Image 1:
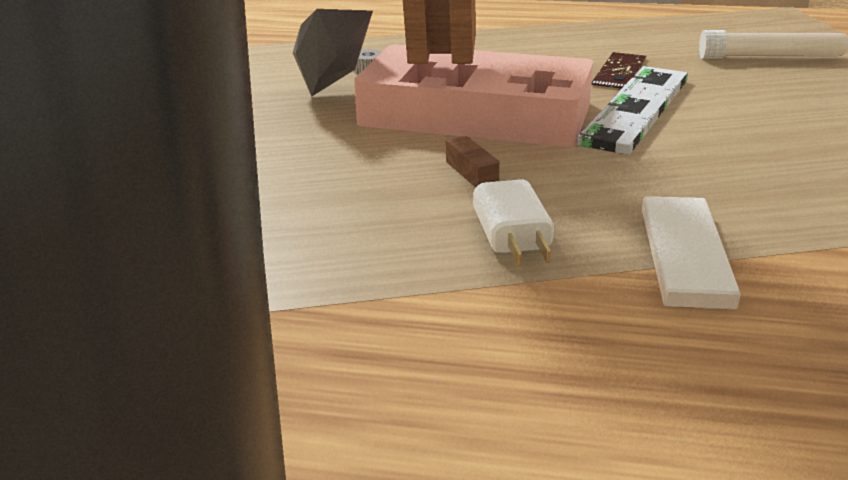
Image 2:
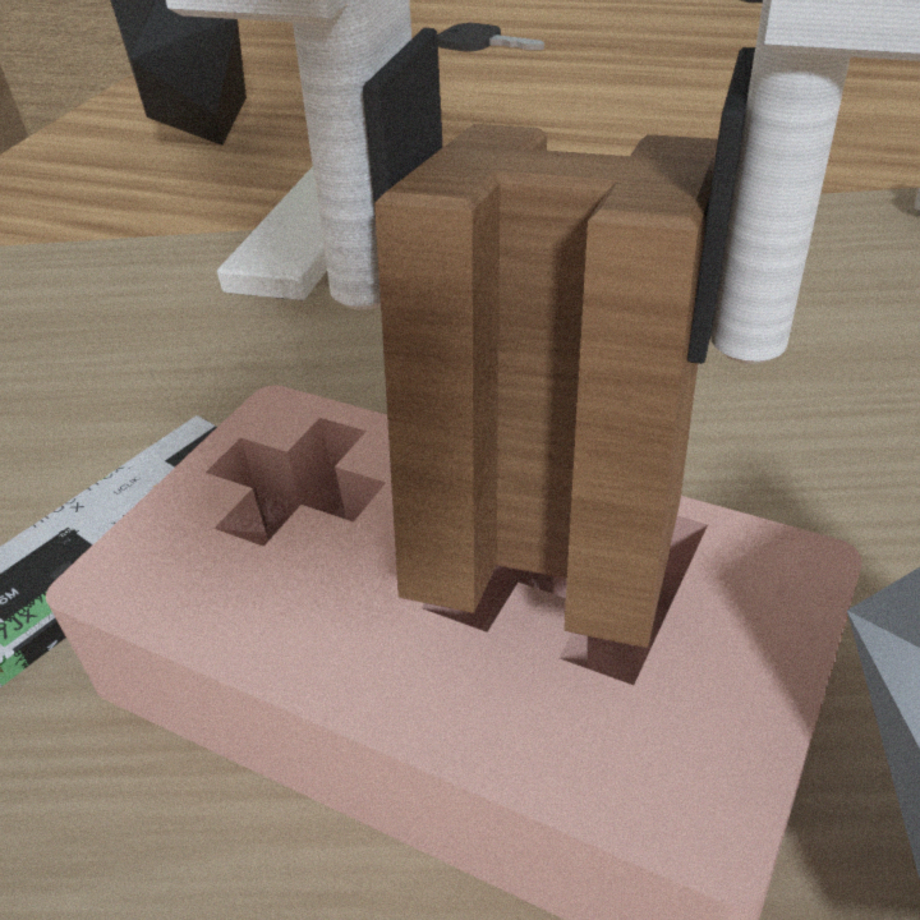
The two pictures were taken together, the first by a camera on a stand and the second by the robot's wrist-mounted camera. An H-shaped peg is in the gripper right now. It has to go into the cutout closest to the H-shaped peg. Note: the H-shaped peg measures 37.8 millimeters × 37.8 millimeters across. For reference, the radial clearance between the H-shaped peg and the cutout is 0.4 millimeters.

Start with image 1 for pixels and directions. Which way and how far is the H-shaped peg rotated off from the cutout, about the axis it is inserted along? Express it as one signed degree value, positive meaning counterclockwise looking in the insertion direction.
+11°
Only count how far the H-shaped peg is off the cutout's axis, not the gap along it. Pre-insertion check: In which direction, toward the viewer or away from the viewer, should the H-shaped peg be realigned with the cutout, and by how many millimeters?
Toward the viewer, 8.4 mm
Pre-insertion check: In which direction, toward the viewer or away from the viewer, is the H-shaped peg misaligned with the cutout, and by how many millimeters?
Away from the viewer, 8.4 mm
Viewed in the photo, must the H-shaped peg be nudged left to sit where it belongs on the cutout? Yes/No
Yes
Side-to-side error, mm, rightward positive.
2.2 mm
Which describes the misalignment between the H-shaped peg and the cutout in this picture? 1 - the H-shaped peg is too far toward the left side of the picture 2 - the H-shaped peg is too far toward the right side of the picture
2
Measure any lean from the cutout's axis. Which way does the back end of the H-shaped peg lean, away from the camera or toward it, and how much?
Toward the camera, 10 degrees.
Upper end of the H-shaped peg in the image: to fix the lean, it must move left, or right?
right
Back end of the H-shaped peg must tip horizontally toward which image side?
Right
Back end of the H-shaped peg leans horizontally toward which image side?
Left
